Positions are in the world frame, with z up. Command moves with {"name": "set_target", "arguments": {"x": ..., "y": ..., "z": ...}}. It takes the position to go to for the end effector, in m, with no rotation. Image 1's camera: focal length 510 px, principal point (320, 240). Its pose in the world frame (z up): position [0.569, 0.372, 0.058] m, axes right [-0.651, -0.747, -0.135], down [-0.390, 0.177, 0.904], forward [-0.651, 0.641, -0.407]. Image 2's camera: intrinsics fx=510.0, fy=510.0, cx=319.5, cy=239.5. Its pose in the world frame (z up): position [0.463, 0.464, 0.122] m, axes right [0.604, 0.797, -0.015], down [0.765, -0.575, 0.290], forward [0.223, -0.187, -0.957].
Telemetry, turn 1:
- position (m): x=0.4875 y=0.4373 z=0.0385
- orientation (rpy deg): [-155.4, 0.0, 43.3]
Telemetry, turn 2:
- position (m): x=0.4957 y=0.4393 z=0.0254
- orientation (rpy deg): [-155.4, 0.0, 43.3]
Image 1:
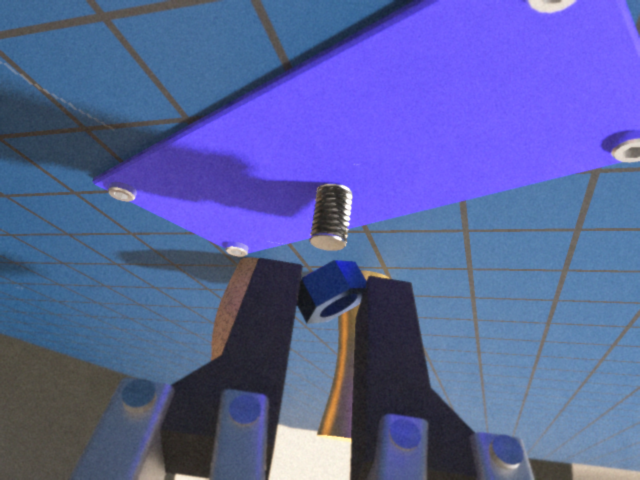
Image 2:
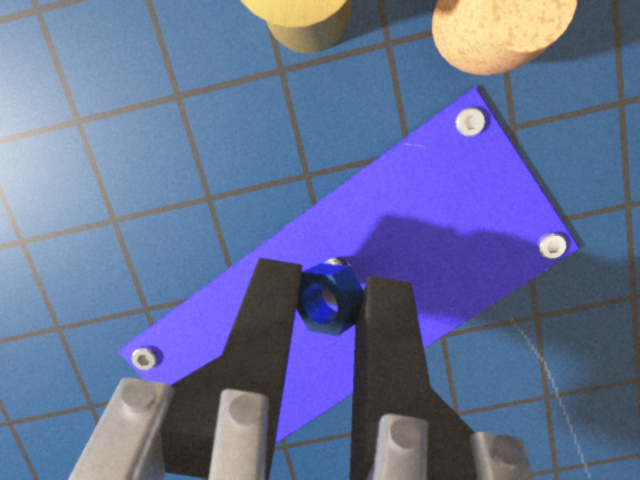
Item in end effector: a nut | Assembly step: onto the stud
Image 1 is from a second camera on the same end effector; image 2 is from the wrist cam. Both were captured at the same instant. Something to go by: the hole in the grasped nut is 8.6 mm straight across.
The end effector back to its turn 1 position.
{"name": "set_target", "arguments": {"x": 0.4875, "y": 0.4373, "z": 0.0385}}
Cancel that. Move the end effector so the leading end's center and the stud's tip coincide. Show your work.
Now at x=0.4957 y=0.4393 z=0.0254
Move by x=0.0018 y=-0.0015 z=-0.0068
x: 0.4957 + 0.0018 = 0.4975
y: 0.4393 - 0.0015 = 0.4378
z: 0.0254 - 0.0068 = 0.0186
=> {"name": "set_target", "arguments": {"x": 0.4975, "y": 0.4378, "z": 0.0186}}
